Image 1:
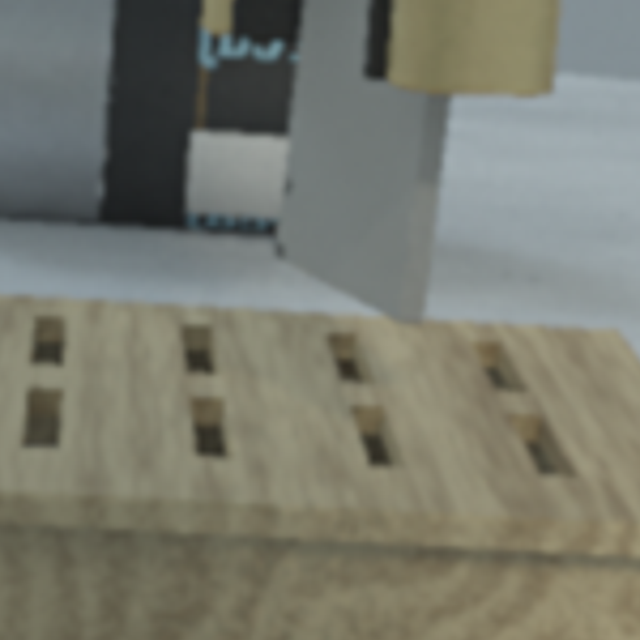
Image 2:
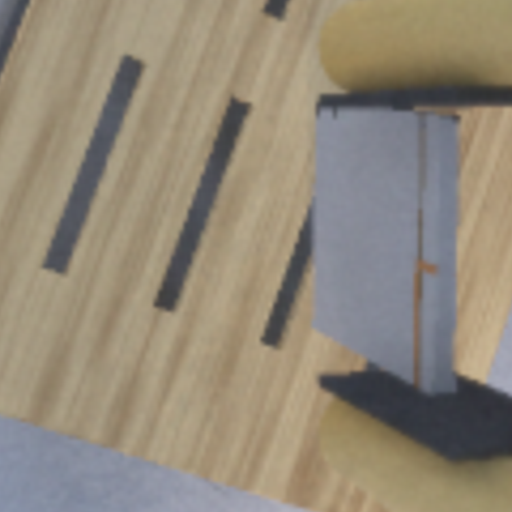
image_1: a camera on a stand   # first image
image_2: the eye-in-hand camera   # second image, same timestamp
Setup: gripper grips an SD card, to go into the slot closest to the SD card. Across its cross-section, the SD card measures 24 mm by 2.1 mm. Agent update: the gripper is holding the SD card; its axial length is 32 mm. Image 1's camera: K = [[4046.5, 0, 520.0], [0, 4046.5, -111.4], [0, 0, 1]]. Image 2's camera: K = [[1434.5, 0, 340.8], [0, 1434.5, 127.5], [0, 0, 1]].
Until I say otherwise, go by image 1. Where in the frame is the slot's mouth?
x=376, y=435

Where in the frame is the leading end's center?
x=346, y=290

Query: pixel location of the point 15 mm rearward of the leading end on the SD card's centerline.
x=369, y=101

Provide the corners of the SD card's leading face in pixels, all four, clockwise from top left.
x=274, y=257, x=298, y=258, x=423, y=325, x=398, y=324

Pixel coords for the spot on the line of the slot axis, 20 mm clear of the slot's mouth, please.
x=395, y=179

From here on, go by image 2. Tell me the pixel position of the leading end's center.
x=322, y=215

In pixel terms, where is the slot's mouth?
x=308, y=243

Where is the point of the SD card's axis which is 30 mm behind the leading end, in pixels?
x=437, y=252

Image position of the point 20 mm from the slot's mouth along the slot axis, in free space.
x=366, y=258

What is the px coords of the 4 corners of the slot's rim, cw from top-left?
x=334, y=136, x=356, y=145, x=282, y=351, x=259, y=343

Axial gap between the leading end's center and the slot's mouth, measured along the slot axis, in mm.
10.7 mm

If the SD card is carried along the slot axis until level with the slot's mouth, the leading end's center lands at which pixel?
x=294, y=209

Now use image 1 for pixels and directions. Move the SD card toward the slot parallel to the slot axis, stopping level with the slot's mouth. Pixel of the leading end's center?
x=336, y=425

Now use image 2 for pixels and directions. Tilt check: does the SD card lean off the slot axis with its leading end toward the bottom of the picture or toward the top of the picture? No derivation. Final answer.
Up

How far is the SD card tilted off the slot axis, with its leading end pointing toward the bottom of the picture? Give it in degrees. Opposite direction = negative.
-2

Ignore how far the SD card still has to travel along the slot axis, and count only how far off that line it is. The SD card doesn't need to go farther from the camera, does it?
Yes, it does.

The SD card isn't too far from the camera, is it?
No, it isn't.

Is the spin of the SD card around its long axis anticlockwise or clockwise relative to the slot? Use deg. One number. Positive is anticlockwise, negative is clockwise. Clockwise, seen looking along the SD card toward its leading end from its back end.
21

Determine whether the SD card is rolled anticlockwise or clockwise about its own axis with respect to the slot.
Anticlockwise

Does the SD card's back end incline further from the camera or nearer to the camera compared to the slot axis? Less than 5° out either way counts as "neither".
neither

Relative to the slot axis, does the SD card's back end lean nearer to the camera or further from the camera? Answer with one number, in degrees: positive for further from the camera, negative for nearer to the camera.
2
